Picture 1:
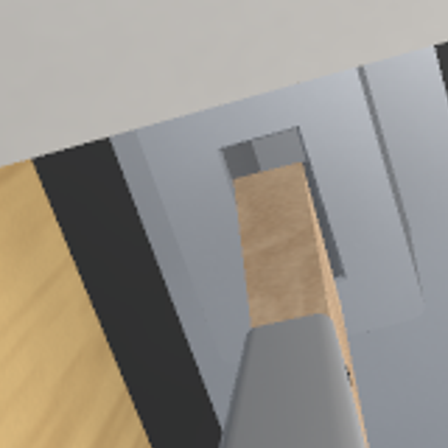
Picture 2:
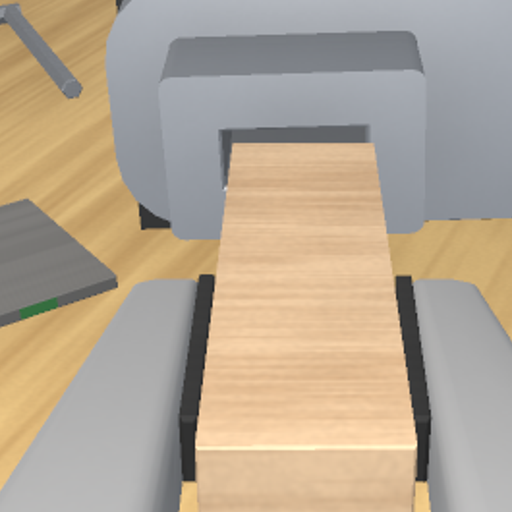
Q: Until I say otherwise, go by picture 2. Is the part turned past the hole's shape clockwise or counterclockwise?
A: clockwise
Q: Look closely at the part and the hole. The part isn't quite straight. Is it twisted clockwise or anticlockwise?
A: clockwise
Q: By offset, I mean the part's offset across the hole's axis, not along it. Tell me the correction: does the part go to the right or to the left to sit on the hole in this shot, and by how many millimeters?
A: To the left, 0.9 millimeters
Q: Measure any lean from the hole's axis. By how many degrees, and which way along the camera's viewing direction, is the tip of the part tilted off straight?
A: 2° away from the camera
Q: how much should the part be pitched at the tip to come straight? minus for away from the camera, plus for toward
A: +2°
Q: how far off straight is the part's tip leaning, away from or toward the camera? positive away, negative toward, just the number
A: +2°
